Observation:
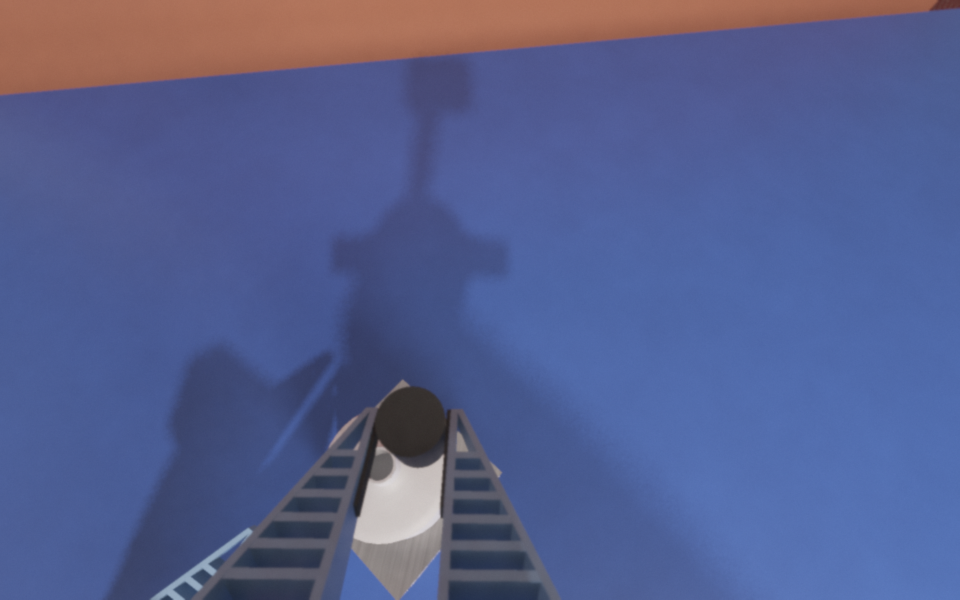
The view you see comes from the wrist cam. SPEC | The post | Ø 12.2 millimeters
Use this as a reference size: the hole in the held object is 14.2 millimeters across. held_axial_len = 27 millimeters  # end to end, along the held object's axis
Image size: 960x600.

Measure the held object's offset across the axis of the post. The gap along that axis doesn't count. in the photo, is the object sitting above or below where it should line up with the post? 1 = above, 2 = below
1

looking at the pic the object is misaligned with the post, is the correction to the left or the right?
to the left
